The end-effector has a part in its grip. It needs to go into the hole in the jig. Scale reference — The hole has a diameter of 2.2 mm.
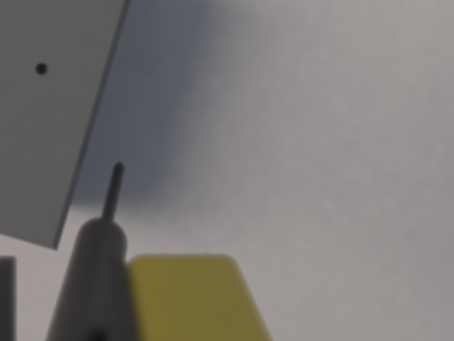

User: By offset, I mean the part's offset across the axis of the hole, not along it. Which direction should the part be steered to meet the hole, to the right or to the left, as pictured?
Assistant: It should be steered to the left.
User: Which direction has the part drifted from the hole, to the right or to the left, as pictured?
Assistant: It has drifted to the right.
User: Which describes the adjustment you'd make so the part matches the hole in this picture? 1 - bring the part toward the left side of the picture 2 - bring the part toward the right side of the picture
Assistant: 1
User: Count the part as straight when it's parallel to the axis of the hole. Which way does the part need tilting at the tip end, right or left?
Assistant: Left
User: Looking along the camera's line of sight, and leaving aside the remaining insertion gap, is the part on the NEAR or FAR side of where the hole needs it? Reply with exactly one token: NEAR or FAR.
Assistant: FAR
